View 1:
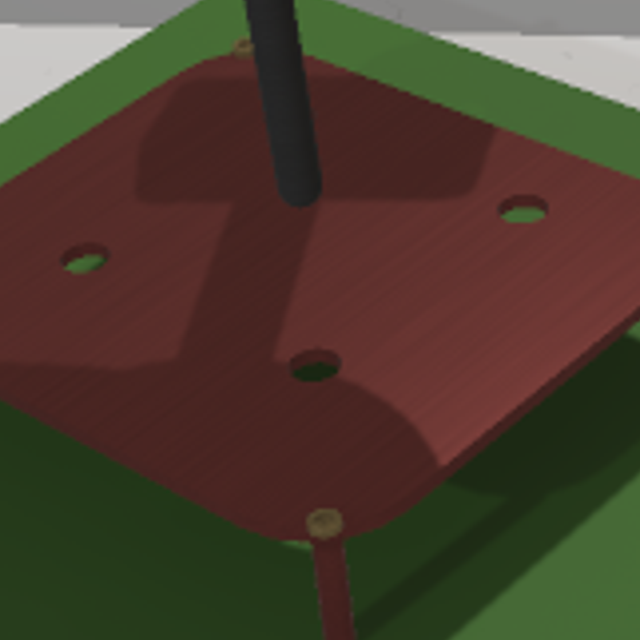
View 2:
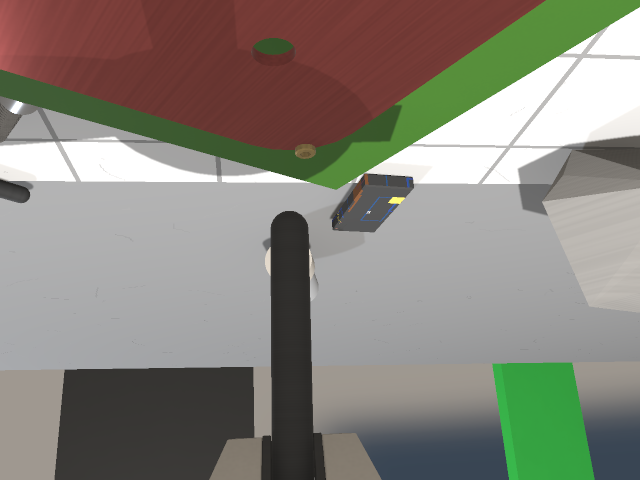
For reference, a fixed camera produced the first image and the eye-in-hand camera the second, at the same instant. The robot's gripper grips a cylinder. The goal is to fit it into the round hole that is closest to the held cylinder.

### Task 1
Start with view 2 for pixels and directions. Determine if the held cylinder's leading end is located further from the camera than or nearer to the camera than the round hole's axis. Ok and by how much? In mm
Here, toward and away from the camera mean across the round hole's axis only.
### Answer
Further, 3 mm
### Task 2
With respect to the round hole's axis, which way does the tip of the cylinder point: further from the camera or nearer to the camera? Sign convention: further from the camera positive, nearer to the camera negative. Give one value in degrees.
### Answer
-5
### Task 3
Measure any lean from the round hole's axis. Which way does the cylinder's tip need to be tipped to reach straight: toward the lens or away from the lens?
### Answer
Away from the lens, by 5°.
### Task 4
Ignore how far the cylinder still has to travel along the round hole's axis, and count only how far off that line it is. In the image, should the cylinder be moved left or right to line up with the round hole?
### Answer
Left
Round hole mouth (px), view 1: [314, 365]
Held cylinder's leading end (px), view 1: [303, 202]
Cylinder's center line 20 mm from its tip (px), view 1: [284, 94]
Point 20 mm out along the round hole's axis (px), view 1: [301, 263]
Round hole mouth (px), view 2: [273, 52]
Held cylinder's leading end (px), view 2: [289, 211]
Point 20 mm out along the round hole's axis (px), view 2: [276, 140]
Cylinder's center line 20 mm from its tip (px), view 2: [290, 319]
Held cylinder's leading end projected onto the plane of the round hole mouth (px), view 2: [283, 61]
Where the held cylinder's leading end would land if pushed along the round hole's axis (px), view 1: [324, 376]
